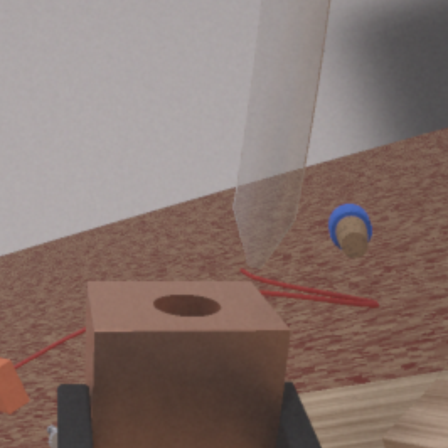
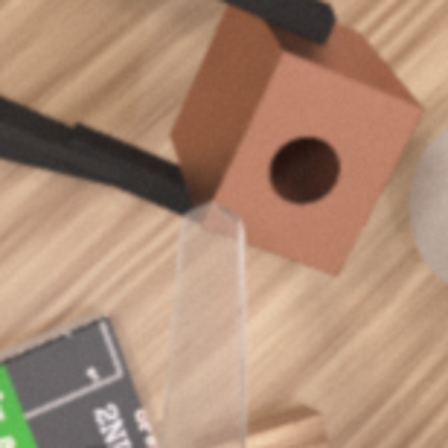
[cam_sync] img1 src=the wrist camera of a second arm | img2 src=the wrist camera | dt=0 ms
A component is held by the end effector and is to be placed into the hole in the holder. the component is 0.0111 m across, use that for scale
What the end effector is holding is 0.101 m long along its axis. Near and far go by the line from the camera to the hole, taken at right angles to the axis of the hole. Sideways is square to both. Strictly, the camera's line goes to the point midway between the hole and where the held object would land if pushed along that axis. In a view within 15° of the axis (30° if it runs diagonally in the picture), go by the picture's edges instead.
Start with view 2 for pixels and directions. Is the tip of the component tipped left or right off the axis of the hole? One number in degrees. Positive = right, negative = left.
+8
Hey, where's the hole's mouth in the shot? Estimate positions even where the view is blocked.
x=304, y=170
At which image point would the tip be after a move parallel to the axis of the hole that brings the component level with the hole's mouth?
x=200, y=178
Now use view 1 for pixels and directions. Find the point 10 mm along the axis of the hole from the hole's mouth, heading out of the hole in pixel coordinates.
x=189, y=257
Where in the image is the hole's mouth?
x=187, y=305
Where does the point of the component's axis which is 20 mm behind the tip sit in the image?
x=273, y=156
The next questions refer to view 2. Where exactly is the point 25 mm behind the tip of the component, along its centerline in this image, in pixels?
x=210, y=275
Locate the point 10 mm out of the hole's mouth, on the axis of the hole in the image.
x=316, y=193
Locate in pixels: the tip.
x=212, y=209
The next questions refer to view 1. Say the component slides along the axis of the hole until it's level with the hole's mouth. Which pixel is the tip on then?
x=248, y=337
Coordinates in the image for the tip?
x=255, y=265
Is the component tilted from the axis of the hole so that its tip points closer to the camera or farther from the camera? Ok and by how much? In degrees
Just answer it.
8° farther
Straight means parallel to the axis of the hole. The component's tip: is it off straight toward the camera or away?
Away, by 8°.
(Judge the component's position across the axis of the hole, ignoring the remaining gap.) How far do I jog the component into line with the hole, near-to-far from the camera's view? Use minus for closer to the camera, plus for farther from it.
+15.4 mm
